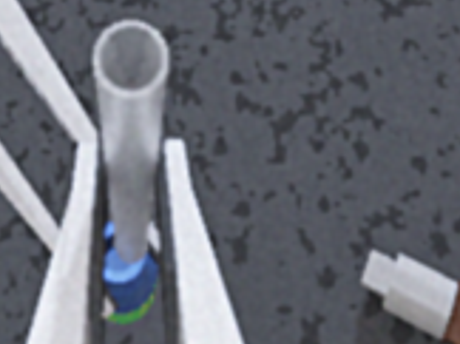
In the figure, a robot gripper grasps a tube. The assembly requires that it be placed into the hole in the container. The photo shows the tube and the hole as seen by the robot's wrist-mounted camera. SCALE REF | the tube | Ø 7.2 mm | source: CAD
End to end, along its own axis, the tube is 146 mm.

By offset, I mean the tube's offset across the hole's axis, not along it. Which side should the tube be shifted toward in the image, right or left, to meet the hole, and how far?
Left, 3.0 mm
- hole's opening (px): (118, 251)
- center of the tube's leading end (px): (131, 245)
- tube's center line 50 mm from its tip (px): (131, 211)
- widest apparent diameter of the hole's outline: 40 px
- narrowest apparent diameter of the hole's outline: 35 px

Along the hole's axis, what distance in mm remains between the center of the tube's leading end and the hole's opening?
Can't tell exactly from nearly end-on: roughly 2 to 28 mm. A side view would help.
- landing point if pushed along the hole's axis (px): (131, 251)
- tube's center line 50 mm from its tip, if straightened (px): (130, 211)
